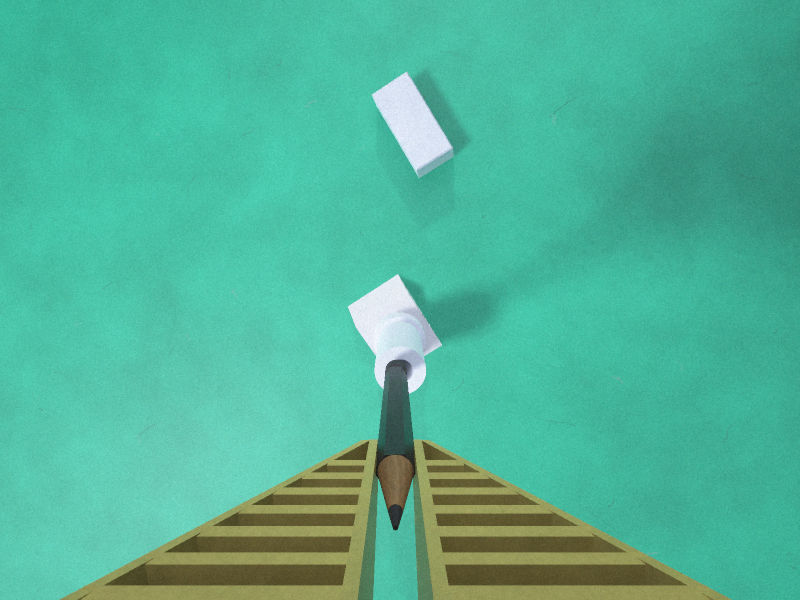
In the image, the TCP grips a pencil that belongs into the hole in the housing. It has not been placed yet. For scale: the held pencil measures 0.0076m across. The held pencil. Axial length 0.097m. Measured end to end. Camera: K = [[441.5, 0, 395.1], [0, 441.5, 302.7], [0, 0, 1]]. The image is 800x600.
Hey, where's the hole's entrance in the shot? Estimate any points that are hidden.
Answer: (400, 371)
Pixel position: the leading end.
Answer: (395, 369)
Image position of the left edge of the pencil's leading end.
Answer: (388, 369)
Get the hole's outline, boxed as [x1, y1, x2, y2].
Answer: [387, 359, 412, 382]
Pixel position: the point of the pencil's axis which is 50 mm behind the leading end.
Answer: (395, 415)
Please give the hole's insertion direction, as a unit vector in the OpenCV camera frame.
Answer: [0.00, -0.24, 0.97]
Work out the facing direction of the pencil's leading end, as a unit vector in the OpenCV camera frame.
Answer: [0.00, -0.08, 1.00]
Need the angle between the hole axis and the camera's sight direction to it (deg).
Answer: 22.4°
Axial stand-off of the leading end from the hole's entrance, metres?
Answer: 0.0031 m
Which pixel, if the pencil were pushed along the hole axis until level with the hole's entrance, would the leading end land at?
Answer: (395, 366)
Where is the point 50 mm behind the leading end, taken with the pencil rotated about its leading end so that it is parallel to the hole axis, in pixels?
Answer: (396, 445)
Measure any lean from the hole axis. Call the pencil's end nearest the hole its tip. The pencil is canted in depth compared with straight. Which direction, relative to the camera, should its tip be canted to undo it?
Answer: Toward the camera
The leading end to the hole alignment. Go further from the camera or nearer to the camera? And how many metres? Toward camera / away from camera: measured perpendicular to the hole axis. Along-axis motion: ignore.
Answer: further, 0.0019 m
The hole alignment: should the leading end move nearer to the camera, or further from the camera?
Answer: further
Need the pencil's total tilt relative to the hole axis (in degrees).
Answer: 9.0°
